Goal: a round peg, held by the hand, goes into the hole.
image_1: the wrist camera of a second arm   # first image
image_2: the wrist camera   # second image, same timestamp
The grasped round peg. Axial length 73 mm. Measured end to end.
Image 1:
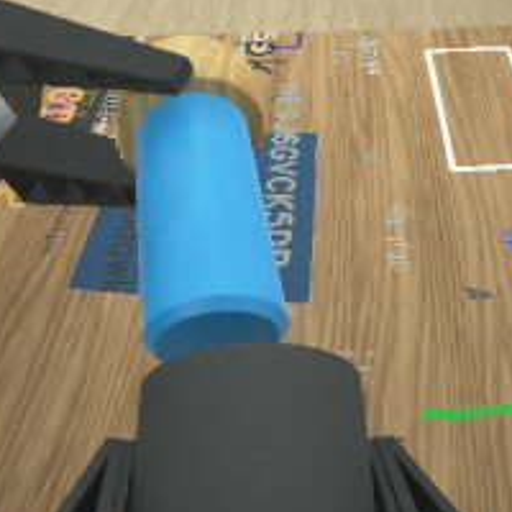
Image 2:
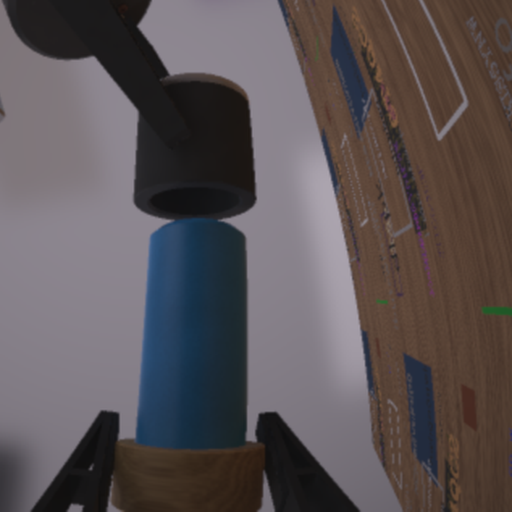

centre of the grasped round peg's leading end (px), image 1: (217, 344)
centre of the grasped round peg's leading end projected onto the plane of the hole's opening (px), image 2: (197, 197)
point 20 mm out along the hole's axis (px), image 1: (248, 294)

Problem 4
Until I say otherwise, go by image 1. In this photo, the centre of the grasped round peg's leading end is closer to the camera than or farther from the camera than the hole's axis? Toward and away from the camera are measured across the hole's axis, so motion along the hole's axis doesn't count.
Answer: farther
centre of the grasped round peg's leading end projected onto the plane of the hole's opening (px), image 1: (216, 398)
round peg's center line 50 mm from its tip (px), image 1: (193, 154)

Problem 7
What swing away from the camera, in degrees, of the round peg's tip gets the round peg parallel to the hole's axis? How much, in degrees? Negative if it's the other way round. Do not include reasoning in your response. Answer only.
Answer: 2
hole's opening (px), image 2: (194, 204)
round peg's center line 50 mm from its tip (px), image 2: (191, 419)
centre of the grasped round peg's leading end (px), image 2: (197, 234)

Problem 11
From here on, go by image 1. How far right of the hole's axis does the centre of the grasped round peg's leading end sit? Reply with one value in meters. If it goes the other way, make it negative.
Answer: -0.0058

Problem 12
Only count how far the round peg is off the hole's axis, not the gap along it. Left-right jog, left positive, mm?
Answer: -5.8 mm
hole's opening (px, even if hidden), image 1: (250, 391)
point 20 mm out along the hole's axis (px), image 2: (194, 270)
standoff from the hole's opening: 0.0110 m

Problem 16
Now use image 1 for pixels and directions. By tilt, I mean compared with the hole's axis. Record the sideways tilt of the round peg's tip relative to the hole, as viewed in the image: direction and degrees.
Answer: Right, 6°

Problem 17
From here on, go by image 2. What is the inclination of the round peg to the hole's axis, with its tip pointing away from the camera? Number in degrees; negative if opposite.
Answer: 7

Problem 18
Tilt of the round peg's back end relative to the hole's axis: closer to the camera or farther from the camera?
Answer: closer
